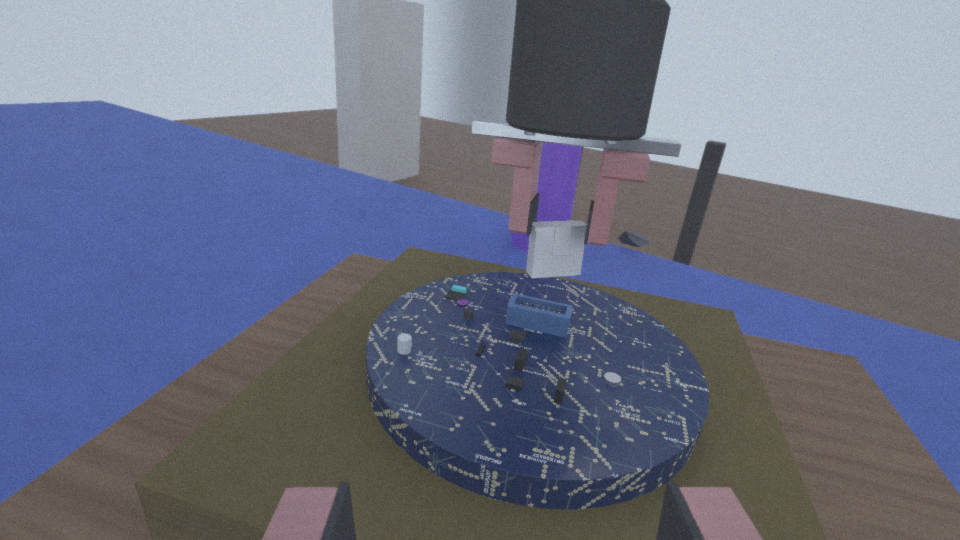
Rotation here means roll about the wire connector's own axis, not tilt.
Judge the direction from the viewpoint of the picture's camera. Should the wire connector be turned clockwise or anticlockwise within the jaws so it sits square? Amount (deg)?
29.0° clockwise
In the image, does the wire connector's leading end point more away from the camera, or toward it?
away
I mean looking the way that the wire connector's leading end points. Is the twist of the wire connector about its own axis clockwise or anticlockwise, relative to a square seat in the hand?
anticlockwise
